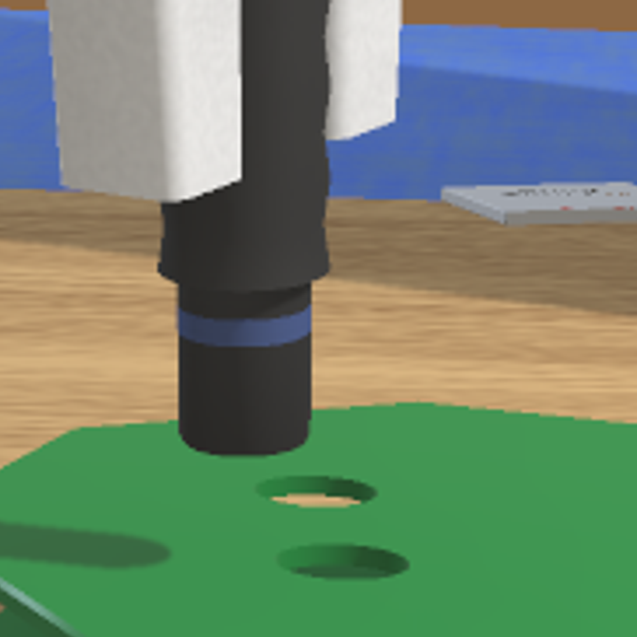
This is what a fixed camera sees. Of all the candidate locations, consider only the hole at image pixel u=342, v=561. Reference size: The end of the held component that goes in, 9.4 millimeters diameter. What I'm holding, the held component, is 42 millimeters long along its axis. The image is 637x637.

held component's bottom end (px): [244, 437]
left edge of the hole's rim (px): [274, 558]
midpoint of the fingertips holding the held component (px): [234, 150]
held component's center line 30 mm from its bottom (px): [242, 20]
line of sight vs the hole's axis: 74.8°
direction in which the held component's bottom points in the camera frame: [0.02, 0.94, 0.33]
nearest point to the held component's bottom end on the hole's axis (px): [347, 433]
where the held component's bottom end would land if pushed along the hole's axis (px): [240, 567]

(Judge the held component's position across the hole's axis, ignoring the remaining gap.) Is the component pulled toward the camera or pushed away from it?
pulled

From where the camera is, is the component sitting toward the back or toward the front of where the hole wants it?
front

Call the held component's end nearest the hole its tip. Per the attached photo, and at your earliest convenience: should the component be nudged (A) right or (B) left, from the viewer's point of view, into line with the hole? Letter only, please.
A

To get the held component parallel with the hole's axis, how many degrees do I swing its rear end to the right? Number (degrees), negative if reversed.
+2.1
